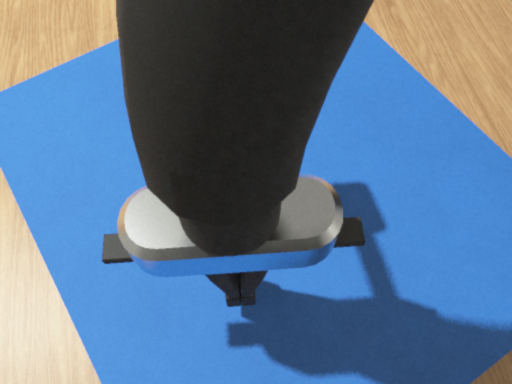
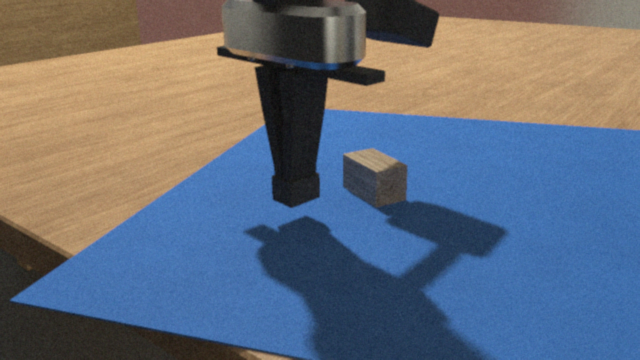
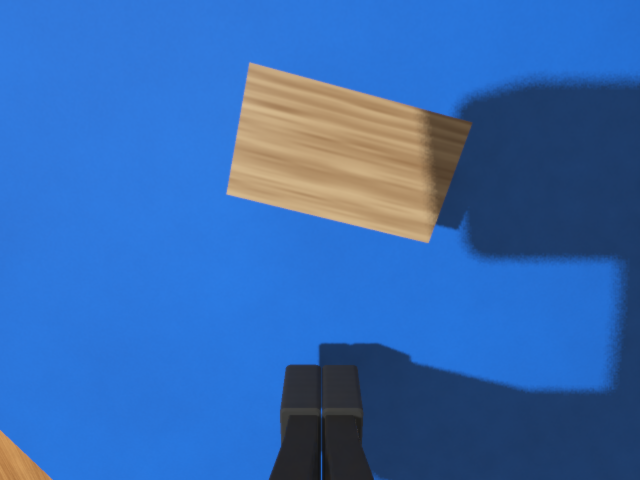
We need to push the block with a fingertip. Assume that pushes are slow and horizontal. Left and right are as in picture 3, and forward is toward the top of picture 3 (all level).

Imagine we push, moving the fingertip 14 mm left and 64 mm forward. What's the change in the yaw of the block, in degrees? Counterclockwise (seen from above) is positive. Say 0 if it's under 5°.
-38
